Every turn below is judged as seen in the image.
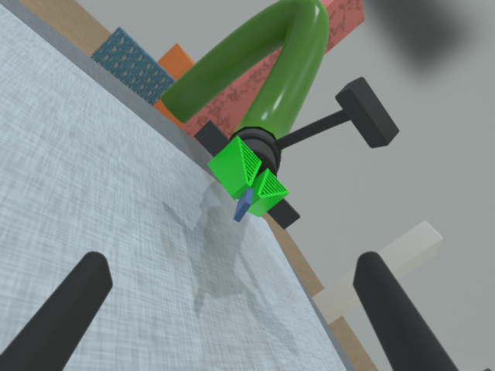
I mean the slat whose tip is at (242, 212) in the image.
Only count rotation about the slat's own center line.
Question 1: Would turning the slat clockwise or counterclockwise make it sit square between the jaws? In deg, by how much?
clockwise, 15 deg
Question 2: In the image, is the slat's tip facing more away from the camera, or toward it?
toward
